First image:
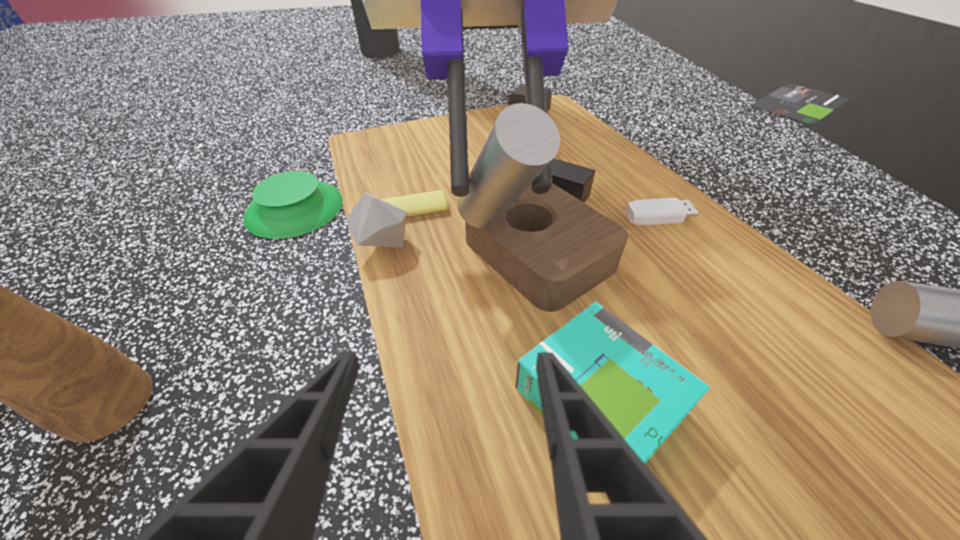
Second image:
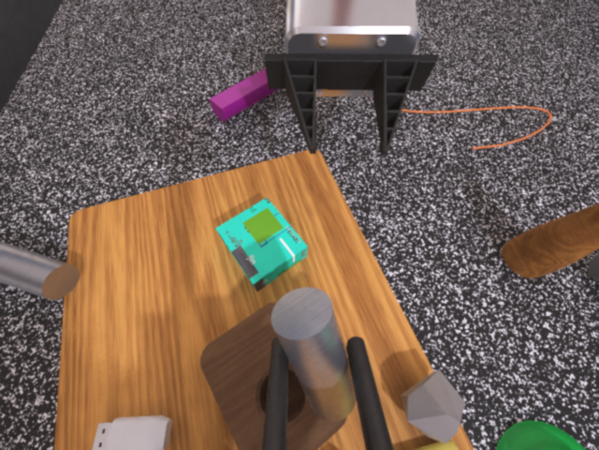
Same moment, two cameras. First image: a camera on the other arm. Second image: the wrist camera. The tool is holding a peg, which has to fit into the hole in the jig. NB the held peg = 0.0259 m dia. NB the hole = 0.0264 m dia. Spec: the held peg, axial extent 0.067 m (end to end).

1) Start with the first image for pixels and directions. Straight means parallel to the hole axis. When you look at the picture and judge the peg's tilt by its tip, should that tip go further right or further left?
The tip should go further right.
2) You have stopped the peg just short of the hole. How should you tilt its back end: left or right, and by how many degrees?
Left, 18°
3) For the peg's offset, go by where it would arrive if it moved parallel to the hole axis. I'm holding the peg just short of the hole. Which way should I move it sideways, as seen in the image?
Right.
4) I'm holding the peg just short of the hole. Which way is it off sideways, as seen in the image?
Left.
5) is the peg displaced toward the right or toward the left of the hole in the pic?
toward the left
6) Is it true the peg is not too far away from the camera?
Yes
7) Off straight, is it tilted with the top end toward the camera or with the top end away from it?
Top toward
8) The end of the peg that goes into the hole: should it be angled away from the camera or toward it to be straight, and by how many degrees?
Toward the camera, 29°
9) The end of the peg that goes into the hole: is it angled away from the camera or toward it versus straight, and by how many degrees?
Away from the camera, 29°
